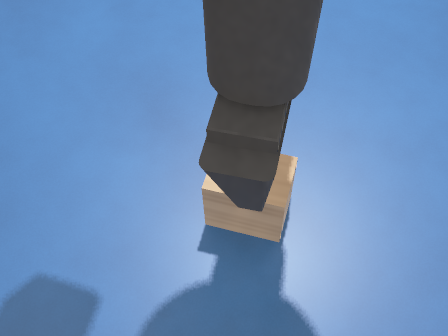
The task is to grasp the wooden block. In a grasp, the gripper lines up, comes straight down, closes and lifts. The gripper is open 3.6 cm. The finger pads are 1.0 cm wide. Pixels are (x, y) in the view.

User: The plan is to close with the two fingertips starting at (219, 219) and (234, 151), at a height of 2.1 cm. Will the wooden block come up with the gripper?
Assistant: Yes
